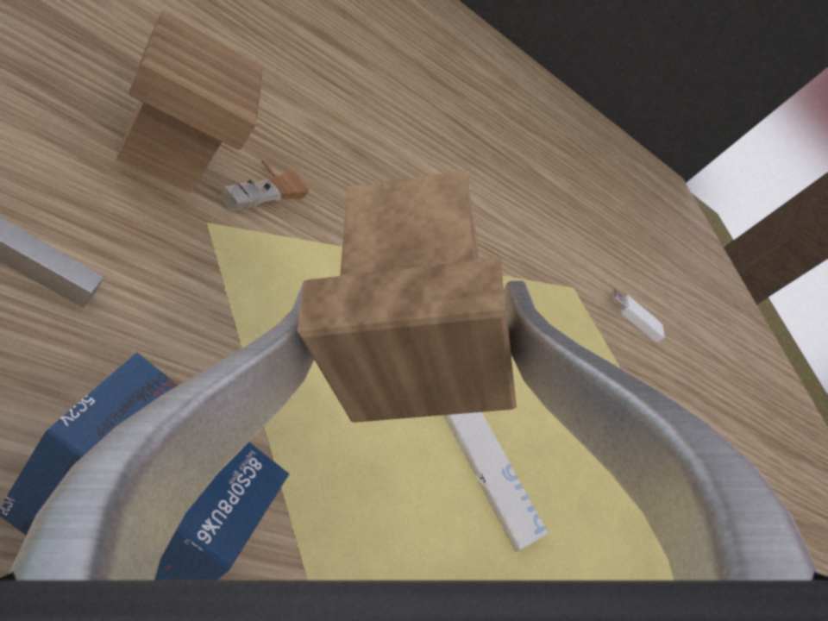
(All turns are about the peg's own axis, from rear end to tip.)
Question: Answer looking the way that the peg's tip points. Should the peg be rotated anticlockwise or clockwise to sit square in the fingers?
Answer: Clockwise

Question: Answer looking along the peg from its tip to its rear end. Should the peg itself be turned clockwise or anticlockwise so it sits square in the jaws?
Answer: Anticlockwise

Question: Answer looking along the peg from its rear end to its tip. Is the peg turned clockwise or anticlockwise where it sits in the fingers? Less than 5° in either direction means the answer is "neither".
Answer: Anticlockwise
